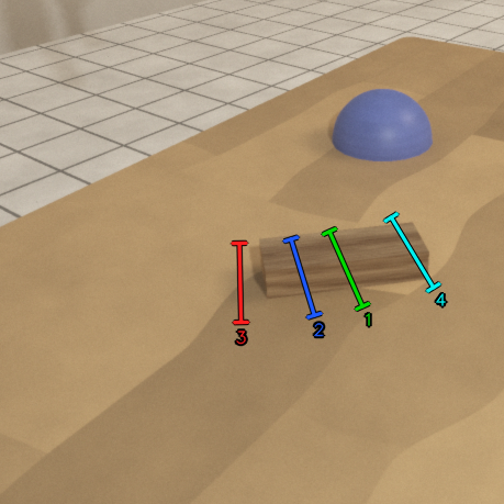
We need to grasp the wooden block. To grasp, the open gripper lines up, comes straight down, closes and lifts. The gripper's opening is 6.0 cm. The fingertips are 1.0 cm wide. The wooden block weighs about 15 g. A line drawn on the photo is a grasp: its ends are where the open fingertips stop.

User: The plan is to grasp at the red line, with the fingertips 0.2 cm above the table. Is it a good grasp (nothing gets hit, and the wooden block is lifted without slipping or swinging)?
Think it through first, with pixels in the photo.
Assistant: Open fingertips: (239, 243) and (241, 322)
Way in: clear.
Between the pads: nothing. They close 0.4 cm to the side of it.
Answer: No.
